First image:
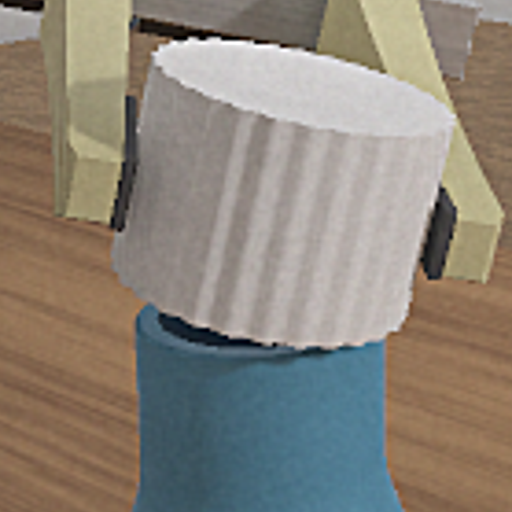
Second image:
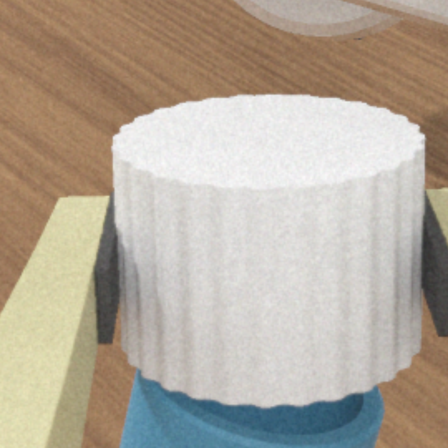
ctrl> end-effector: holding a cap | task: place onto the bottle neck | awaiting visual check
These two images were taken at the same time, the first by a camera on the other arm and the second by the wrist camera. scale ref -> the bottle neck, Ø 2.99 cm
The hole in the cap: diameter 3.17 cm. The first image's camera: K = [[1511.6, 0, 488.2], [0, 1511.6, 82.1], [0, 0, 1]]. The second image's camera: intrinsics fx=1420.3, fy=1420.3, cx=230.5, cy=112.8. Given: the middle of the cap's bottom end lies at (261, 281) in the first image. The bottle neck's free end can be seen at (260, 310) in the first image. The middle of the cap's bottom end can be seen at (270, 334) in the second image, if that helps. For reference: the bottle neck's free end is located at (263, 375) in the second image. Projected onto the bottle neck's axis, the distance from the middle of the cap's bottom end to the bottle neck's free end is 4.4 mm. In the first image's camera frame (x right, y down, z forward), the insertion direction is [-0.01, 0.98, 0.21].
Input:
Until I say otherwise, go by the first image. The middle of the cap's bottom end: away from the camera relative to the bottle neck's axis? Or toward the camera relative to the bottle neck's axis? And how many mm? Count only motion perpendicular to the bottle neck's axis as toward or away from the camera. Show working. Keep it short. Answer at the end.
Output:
The first image: lower end at (261, 281), bottle neck at (260, 310)
The second image: lower end at (270, 334), bottle neck at (263, 375)
Let g be the gap along the axis, d the offset away from the first image's camera, and s the offset to the right in the first image
s ≈ 0.2 mm
In the first image it looks 3.4 mm out along the axis: 0.94 g + 0.35 d = 3.4
In the second image it looks 4.8 mm out along the axis: 0.87 g - 0.49 d - 0.04 s = 4.8
Solving: g = 4.4 mm, d = -2.0 mm
Final answer: toward, 2.0 mm

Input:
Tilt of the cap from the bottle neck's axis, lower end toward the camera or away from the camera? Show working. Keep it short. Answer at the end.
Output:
If it were straight, the cap would be seen about 71° from end-on
It's seen about 69° from end-on
Its tail end leans 71 - 69 = 2° toward the camera, so its lower end points away from the camera
Final answer: away

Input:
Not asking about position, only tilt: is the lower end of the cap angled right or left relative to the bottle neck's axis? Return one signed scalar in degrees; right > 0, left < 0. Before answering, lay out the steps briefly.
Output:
Lower end at (261, 281)
20 mm back along its center line: (297, 123)
If it were straight, that would be at (256, 118)
The difference has a component of 40.4 px right
At about 8.66 px/mm, that's 40.4 / 8.66 = 4.7 mm
Its tail end leans asin(4.7 / 20) = 14° that way, so its lower end points left
Final answer: -14
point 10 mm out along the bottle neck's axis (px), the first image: (258, 231)
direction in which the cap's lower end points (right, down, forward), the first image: [-0.24, 0.95, 0.21]
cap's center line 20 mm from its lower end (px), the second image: (268, 176)
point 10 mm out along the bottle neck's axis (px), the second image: (282, 301)
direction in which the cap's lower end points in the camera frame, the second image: [0.02, 0.96, 0.28]
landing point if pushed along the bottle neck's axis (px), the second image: (262, 366)
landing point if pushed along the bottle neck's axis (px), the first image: (261, 316)
